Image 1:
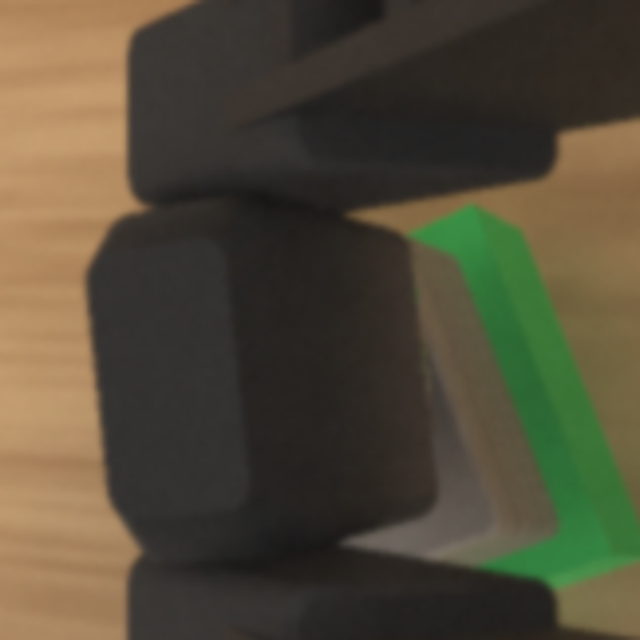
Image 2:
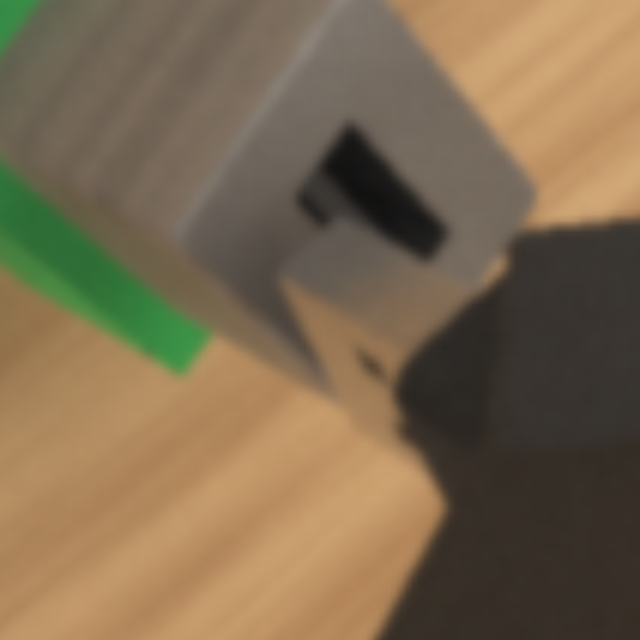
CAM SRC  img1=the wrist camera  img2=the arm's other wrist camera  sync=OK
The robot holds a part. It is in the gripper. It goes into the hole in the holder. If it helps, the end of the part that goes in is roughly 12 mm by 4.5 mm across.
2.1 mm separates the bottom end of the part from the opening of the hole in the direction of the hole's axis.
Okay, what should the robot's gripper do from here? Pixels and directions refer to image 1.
Tilt the part's back end 4° up in the image and 6° farther from the camera, pivoting on its tip. Roll it 16° counterclockwise, as seen from its back end. Shift the part 3.1 mm down in the image and 4.3 mm farther from the camera. Then slide it straight in.
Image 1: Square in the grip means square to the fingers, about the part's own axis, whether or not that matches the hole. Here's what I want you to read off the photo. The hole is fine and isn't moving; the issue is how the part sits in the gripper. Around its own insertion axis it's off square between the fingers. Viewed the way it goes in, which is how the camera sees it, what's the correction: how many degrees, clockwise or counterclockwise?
7 degrees clockwise
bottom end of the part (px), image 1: [396, 379]
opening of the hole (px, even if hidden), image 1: [339, 413]
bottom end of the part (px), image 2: [347, 323]
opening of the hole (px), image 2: [375, 216]
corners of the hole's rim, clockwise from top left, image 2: [349, 117], [452, 232], [399, 308], [292, 200]
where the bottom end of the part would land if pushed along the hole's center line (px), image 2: [316, 305]
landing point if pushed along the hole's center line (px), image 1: [407, 382]
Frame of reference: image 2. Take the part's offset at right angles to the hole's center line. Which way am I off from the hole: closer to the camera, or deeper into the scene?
Closer to the camera.
